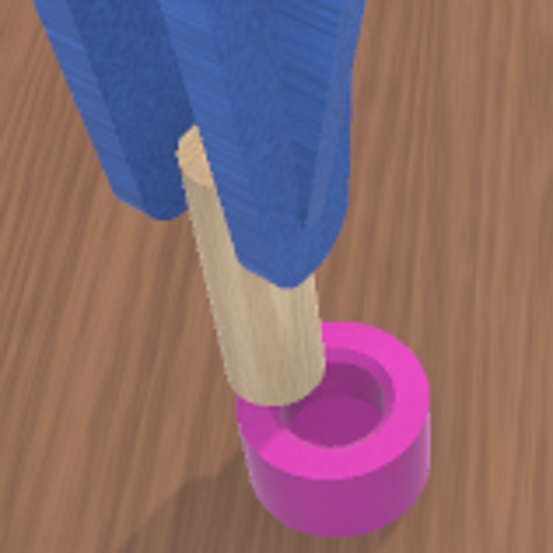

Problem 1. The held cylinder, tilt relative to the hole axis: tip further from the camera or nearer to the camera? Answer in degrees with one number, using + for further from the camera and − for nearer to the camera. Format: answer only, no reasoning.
-1.6
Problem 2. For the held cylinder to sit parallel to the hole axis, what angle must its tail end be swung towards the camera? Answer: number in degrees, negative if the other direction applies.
1.6
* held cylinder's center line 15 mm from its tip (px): [261, 286]
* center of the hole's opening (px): [332, 397]
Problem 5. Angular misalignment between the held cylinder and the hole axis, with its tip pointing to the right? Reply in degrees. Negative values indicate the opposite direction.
0.5
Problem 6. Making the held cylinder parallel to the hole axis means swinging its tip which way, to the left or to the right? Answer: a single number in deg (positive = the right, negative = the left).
-0.5
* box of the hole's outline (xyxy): [279, 355, 384, 441]
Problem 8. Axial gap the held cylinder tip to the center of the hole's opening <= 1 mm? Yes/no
yes
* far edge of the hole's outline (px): [325, 356]
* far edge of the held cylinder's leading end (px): [270, 328]
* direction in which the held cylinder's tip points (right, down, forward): [0.07, 0.58, 0.81]
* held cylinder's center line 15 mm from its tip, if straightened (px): [262, 288]
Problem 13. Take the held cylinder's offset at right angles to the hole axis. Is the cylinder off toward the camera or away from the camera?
away from the camera
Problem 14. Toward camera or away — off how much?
5.6 mm away from the camera.
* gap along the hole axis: 0.5 mm
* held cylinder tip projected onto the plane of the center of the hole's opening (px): [276, 368]
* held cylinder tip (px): [275, 366]
